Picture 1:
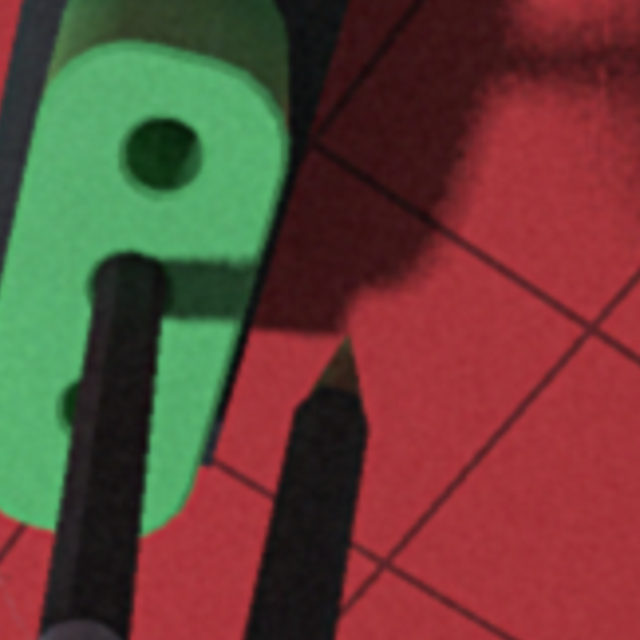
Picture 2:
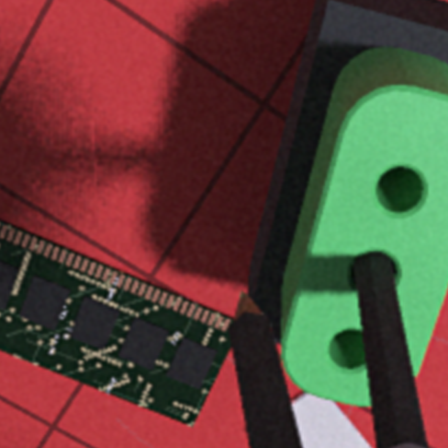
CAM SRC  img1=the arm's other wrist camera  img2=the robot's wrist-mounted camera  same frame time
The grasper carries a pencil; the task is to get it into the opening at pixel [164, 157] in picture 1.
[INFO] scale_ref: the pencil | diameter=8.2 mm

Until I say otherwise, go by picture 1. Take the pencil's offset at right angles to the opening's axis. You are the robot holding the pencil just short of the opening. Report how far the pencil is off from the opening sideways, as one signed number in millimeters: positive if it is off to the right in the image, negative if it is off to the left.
+20.8 mm

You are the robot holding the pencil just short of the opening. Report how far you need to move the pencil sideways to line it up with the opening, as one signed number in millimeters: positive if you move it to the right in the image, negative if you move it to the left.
-20.8 mm

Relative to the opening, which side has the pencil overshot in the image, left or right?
Right

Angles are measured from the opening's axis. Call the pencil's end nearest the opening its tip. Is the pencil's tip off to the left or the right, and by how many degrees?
The right, 7°

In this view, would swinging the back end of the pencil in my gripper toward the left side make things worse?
Yes

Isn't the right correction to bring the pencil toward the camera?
Yes

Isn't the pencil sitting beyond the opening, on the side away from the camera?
Yes

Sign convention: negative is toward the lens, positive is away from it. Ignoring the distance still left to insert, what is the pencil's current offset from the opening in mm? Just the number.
16.8
